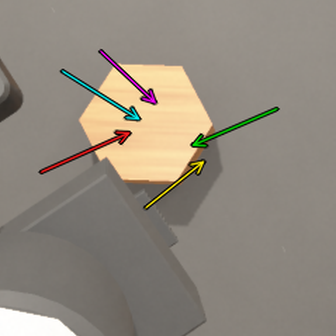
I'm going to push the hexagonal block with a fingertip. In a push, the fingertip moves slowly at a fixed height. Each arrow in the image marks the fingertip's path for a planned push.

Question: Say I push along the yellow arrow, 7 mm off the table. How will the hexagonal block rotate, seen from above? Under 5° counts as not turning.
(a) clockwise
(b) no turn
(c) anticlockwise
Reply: c
